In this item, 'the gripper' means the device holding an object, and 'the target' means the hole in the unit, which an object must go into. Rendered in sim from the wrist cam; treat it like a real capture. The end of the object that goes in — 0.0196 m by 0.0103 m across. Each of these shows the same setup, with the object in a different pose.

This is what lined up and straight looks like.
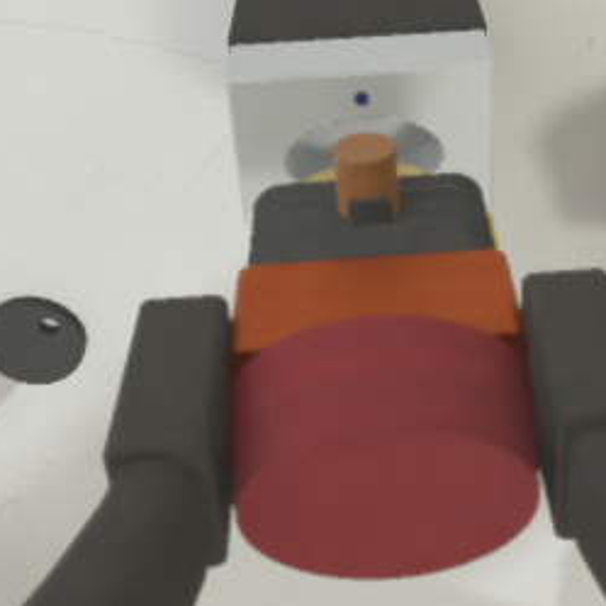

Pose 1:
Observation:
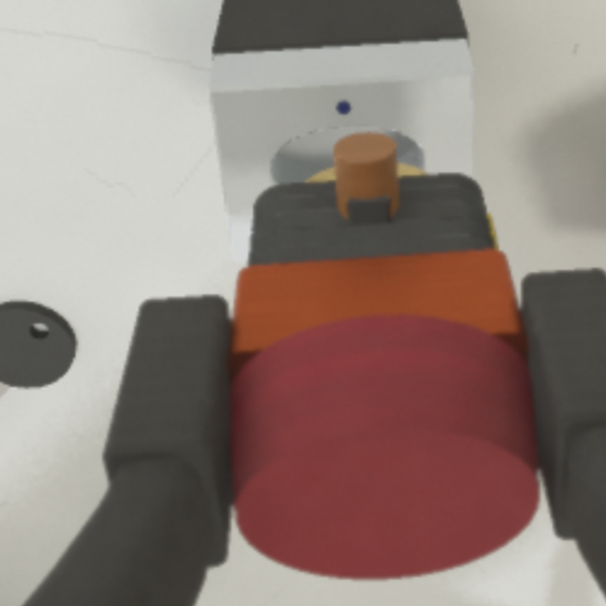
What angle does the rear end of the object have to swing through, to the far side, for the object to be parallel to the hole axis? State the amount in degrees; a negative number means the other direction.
0

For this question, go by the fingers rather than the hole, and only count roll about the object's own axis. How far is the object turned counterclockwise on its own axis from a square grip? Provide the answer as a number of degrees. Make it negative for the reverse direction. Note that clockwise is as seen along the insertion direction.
0

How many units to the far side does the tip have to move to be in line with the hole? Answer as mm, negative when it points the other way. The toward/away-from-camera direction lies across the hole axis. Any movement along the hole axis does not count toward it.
2
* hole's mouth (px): (348, 166)
